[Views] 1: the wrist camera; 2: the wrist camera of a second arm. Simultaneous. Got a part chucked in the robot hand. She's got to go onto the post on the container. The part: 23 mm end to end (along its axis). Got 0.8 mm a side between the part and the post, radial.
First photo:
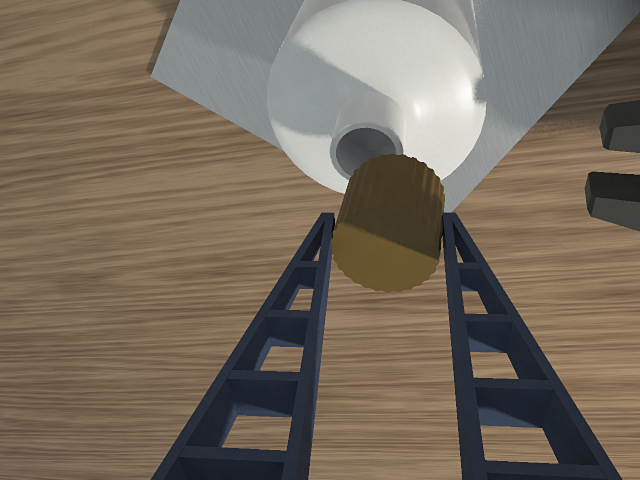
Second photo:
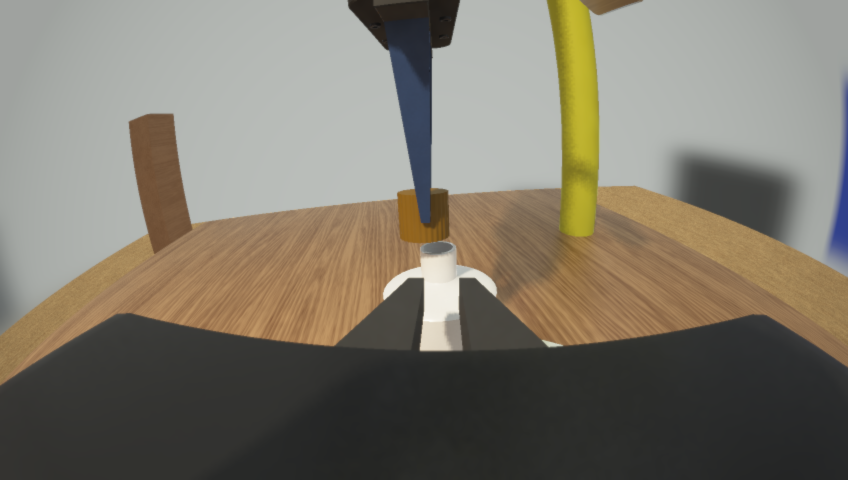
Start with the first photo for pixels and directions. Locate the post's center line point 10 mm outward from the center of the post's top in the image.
(362,174)
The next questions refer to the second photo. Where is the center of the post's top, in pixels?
(437,247)
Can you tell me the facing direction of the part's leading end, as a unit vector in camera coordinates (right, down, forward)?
[0.05, 0.96, 0.29]
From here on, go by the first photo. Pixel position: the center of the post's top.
(366,154)
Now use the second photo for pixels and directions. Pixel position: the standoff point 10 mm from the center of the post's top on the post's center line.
(437,230)
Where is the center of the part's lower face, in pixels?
(424,235)
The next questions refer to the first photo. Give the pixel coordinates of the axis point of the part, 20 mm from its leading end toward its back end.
(386,242)
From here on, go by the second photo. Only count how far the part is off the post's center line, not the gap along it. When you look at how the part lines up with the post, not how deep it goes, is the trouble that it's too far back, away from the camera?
No
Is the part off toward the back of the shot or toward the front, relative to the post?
Toward the front
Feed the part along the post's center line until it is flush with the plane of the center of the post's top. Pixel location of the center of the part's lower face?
(425,253)
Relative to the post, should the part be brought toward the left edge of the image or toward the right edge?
It should be brought toward the right edge.
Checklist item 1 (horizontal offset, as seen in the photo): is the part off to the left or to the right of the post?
Left
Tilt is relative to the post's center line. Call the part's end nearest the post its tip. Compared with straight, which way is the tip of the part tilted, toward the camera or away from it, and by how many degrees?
Toward the camera, 3.4°
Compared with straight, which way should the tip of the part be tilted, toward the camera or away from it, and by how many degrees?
Away from the camera, 3.4°
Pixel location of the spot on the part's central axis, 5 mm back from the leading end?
(424,226)
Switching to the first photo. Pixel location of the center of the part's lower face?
(395,196)
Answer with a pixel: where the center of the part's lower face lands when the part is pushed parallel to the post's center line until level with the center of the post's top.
(397,175)
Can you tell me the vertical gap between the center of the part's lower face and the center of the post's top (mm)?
10.0 mm
